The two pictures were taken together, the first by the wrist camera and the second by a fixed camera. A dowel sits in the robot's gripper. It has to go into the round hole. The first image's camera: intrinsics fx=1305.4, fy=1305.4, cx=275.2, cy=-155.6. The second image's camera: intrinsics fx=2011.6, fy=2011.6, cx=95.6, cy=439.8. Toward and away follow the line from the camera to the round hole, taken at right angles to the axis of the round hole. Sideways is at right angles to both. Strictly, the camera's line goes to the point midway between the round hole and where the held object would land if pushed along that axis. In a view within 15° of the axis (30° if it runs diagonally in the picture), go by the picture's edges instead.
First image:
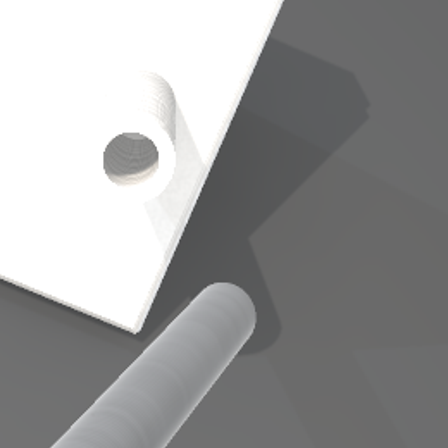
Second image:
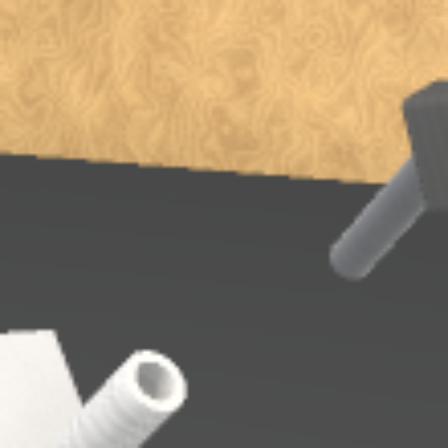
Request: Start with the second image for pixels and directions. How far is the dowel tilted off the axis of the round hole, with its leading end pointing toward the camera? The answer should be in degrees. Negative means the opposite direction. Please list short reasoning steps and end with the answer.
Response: Leading end at (348, 261)
20 mm back along its center line: (395, 208)
If it were straight, that would be at (421, 190)
The difference has a component of 25.7 px toward the camera
At about 4.14 px/mm, that's 25.7 / 4.14 = 6.2 mm
Its back end leans asin(6.2 / 20) = 18° that way, so its leading end points away from the camera
So: -18

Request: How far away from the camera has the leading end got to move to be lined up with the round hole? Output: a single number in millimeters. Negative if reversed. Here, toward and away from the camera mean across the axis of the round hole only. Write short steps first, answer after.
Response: The second image: leading end at (348, 261), round hole at (155, 380)
The first image: leading end at (227, 312), round hole at (130, 160)
Let g be the gap along the axis, d the offset away from the second image's camera, and s the offset downward in the second image
s ≈ 8.5 mm
In the second image it looks 34.9 mm out along the axis: 0.69 g + 0.72 d - 0.01 s = 34.9
In the first image it looks 12.5 mm across the axis (right is positive): 0.96 d + 0.28 s = 12.5
Solving: g = 39.7 mm, d = 10.5 mm
So: -10.5

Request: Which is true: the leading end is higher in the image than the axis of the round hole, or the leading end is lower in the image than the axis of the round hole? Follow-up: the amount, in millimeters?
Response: lower, 8.5 mm
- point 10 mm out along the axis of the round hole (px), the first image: (128, 178)
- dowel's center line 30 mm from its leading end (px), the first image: (126, 429)
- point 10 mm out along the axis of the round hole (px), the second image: (184, 351)
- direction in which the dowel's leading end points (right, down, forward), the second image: [-0.24, 0.32, 0.92]
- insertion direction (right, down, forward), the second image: [-0.46, 0.47, 0.75]
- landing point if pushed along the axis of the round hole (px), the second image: (221, 384)
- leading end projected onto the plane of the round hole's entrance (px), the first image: (216, 211)
